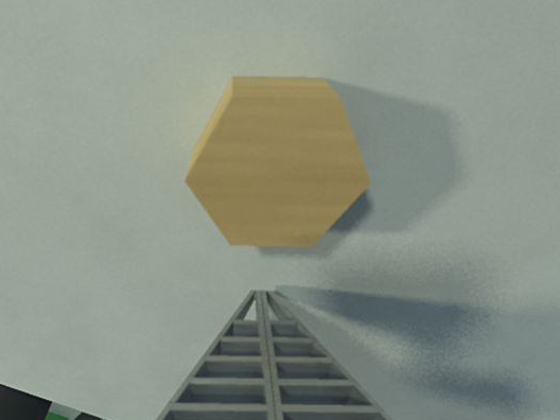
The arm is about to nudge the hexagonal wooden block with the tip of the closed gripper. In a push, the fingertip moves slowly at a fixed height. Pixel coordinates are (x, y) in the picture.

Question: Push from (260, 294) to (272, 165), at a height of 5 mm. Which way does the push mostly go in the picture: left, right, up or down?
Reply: up

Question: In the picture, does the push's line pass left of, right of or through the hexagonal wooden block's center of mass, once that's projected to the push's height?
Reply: Through it

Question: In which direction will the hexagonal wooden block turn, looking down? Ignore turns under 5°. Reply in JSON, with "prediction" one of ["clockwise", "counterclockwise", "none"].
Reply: {"prediction": "none"}
